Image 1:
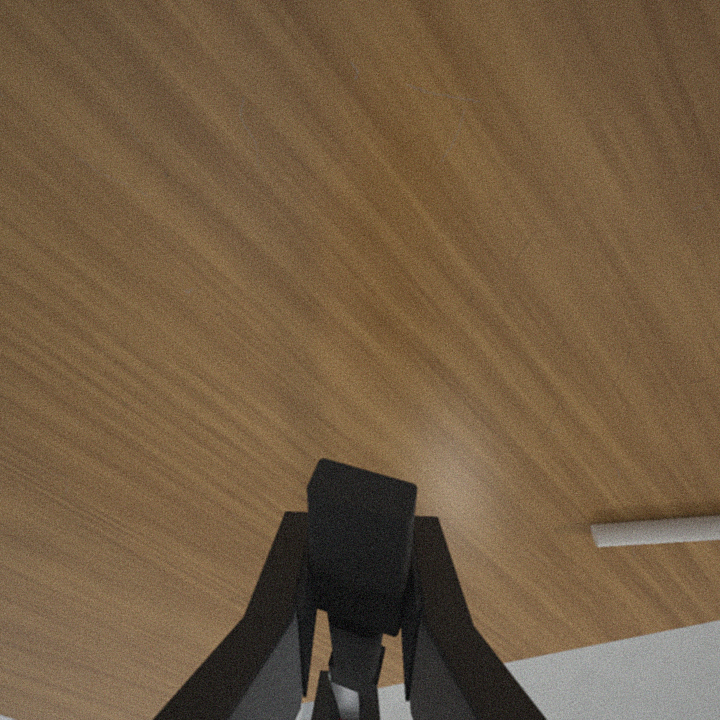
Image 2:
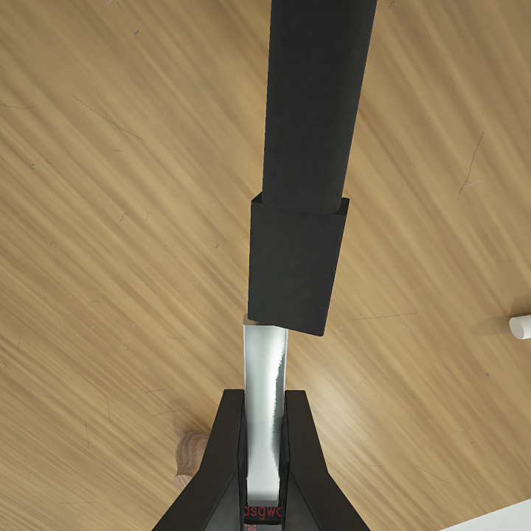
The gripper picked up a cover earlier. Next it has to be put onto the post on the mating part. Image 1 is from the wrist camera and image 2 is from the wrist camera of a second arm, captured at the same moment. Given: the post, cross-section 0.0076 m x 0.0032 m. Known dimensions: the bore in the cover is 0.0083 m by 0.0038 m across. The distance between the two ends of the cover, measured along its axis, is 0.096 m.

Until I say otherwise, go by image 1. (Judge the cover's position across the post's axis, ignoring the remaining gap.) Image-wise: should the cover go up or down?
Up
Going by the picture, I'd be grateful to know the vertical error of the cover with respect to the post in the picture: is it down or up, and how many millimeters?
Down, 1 mm
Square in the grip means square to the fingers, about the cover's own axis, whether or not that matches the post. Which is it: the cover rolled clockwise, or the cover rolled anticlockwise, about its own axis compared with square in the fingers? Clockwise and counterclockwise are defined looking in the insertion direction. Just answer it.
clockwise
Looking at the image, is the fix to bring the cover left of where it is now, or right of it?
The fix is to bring it left.
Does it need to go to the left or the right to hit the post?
left
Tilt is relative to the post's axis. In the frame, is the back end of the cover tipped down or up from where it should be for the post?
down
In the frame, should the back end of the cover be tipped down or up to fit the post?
up
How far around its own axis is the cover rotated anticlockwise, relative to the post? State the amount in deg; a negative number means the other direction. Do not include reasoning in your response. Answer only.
-16
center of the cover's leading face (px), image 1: [356, 673]
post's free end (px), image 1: [342, 671]
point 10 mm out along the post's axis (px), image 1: [340, 661]
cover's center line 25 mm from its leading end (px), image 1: [357, 649]
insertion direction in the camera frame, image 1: [0.03, 0.76, 0.65]
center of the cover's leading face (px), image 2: [288, 314]
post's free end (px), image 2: [265, 319]
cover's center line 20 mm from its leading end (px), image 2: [302, 195]
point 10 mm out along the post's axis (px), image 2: [266, 267]
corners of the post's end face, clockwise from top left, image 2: [243, 313], [287, 314], [288, 325], [242, 325]
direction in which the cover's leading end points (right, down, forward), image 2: [-0.05, 0.87, 0.49]
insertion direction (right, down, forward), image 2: [-0.01, 0.89, 0.46]
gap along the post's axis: 2 mm
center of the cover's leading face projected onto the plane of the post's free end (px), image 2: [288, 322]
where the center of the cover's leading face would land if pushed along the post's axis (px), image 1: [356, 675]
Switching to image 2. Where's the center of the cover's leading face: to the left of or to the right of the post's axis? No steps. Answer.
right
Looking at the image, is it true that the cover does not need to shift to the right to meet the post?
Yes
